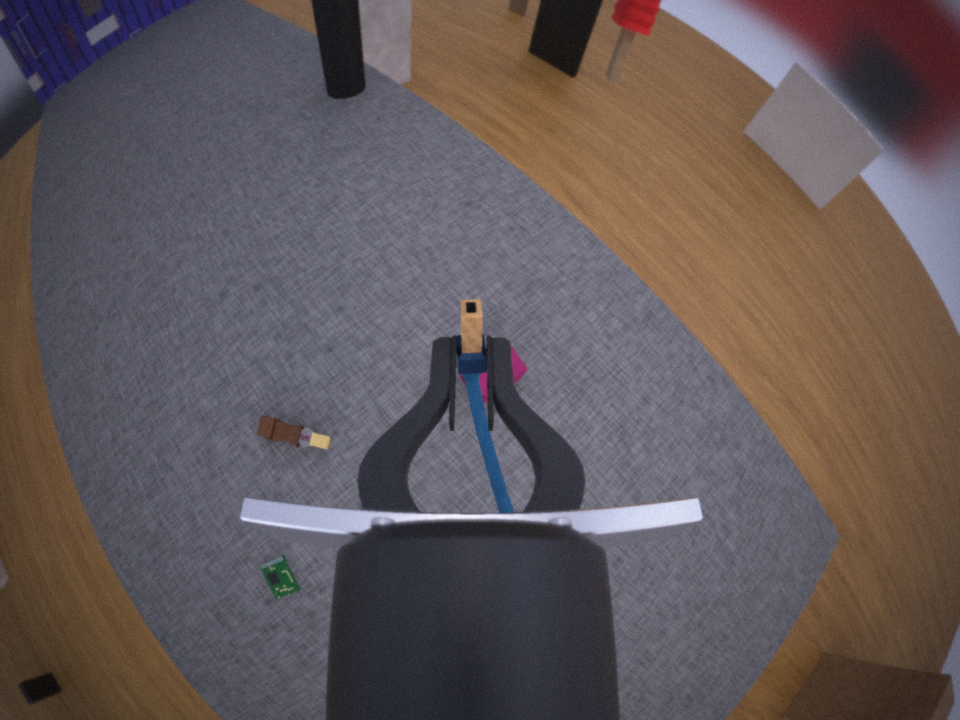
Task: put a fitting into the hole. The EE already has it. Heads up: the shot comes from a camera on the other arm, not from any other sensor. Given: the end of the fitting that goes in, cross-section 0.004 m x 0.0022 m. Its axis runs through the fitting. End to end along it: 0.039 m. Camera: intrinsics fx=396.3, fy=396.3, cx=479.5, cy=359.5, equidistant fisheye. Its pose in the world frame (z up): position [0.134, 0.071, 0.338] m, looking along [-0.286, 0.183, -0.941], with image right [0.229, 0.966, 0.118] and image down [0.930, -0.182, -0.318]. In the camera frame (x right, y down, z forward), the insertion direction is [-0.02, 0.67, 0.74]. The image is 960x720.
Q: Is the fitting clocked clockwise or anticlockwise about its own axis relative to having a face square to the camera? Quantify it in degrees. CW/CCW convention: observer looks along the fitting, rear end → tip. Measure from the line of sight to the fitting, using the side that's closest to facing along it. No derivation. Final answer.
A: 14° anticlockwise

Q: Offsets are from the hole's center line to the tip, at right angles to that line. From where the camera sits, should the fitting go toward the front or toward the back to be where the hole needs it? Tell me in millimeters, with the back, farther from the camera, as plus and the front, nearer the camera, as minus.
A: -7.8 mm

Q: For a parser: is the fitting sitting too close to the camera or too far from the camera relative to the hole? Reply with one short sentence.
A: It is too far from the camera.

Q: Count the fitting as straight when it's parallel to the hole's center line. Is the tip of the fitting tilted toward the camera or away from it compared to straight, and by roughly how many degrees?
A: Away from the camera, 12°

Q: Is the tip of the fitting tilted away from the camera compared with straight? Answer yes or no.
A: yes

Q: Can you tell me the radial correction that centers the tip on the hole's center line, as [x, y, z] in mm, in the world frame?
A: [-3.9, -29.0, -1.7]

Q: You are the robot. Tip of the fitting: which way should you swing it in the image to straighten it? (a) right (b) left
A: a

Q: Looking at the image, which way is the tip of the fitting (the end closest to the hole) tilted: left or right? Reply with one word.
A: left

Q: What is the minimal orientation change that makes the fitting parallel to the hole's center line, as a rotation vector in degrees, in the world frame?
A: [3, -14, 1]

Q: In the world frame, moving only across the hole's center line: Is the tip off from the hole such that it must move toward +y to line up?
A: No

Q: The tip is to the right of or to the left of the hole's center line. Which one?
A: Right

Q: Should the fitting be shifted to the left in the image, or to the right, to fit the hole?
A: It should be shifted to the left.

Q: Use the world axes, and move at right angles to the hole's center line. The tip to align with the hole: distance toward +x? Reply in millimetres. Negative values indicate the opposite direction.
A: -3.9

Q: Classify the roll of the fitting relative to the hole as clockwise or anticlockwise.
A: Clockwise
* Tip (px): (611, 80)
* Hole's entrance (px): (471, 307)
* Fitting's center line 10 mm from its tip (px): (624, 40)
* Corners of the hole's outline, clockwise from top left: (465, 302), (475, 301), (476, 312), (466, 312)
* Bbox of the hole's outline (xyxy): [465, 301, 476, 312]
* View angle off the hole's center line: 49°
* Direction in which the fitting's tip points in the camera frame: [-0.13, 0.48, 0.87]
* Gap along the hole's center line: 62.9 mm
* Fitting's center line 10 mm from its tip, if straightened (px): (616, 37)
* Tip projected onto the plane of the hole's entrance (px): (571, 301)
